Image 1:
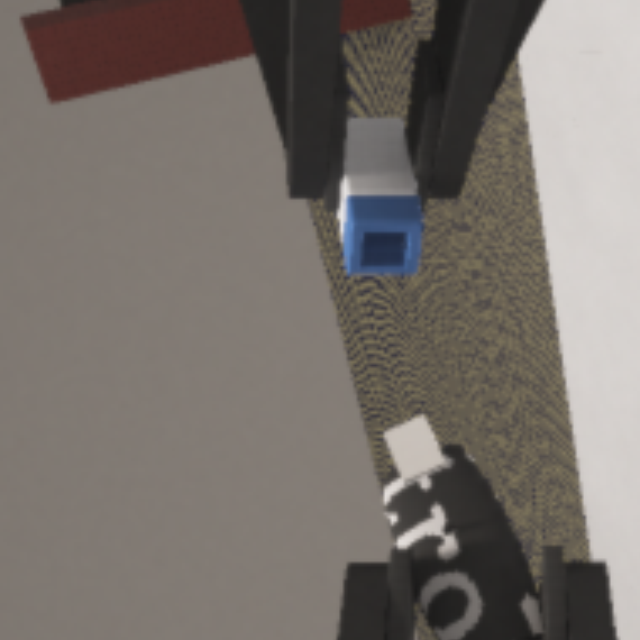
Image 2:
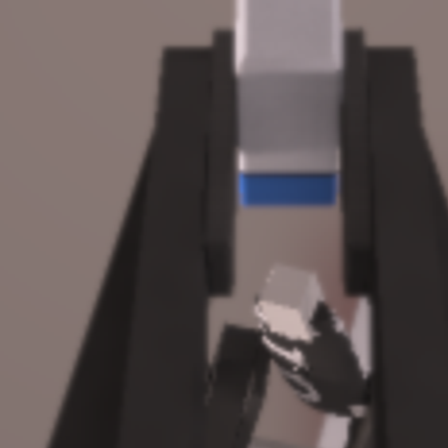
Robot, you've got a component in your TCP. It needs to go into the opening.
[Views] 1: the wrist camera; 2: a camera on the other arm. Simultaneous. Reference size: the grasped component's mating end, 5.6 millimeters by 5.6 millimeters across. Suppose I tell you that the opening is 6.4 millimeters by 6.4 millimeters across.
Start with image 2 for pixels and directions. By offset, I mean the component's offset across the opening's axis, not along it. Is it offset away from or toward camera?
Away

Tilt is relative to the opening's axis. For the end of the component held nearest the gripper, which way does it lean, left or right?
right
